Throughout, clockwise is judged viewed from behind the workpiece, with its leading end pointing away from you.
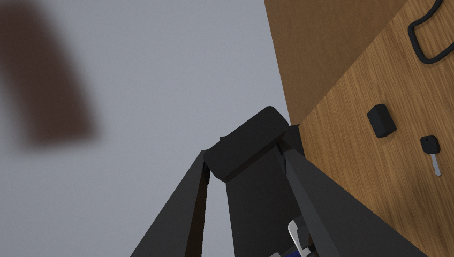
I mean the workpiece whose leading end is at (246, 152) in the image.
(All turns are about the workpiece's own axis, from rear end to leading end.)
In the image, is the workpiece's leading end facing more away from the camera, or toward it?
Away

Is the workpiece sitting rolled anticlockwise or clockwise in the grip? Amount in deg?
29 degrees anticlockwise
